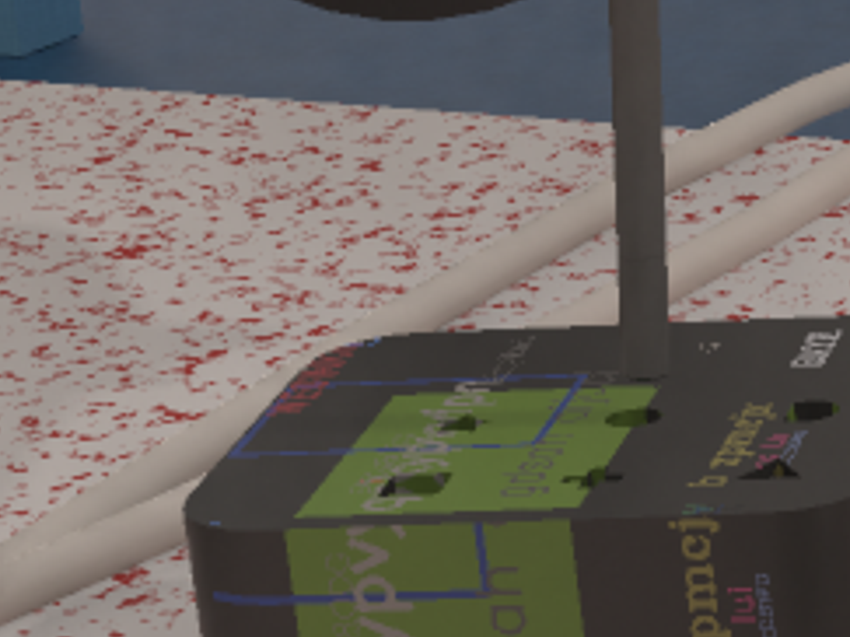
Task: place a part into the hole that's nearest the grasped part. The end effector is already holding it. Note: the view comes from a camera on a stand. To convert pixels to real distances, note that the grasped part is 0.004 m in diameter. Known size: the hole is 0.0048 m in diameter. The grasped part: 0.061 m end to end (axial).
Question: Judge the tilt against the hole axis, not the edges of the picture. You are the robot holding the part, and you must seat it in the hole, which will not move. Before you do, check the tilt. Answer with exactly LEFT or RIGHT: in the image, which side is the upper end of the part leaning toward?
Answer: RIGHT
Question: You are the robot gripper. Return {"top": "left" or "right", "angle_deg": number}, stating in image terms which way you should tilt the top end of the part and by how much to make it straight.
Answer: {"top": "left", "angle_deg": 4}
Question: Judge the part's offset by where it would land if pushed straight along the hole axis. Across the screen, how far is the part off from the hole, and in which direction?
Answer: 1.4 mm to the right
